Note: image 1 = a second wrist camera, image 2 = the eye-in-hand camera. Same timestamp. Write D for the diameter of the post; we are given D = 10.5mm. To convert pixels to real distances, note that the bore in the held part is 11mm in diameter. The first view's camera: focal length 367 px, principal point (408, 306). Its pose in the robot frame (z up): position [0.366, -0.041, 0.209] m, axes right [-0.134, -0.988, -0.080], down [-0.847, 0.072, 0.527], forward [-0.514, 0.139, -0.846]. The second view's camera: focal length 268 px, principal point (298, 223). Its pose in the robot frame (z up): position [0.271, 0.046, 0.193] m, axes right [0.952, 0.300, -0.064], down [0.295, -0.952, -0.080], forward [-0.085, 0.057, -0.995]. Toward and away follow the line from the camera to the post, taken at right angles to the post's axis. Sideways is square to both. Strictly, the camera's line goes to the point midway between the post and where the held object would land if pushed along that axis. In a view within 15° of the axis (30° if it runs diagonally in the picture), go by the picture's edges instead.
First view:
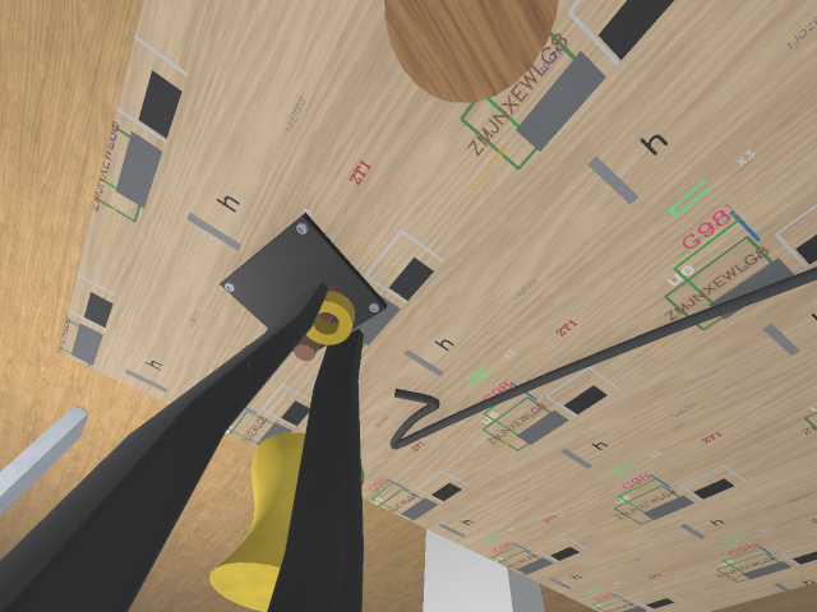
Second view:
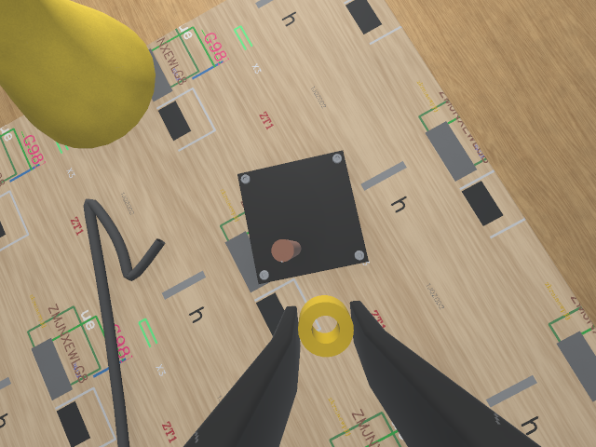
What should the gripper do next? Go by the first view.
Tilt the held part's back end 2° left and 5° away from the camera, pivoting on its leading end. Shift the held part 0.3 cm left and 3.5 cm away from the camera. Then push it straight on.
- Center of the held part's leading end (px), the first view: (330, 312)
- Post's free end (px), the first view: (304, 353)
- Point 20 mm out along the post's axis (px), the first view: (290, 380)
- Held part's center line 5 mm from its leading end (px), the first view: (328, 318)
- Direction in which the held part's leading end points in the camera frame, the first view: [0.00, -0.48, 0.88]
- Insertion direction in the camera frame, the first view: [0.08, -0.53, 0.85]
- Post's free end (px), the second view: (282, 250)
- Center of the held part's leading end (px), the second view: (324, 320)
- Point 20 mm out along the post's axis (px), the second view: (276, 251)
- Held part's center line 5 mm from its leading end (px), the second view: (325, 324)
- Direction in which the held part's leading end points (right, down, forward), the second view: [0.04, -0.02, 1.00]
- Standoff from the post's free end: 0.6 cm
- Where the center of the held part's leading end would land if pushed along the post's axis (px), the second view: (323, 316)
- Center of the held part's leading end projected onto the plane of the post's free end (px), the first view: (334, 304)
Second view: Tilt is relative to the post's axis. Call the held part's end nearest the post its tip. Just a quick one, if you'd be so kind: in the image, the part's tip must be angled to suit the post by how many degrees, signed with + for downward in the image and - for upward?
+6°
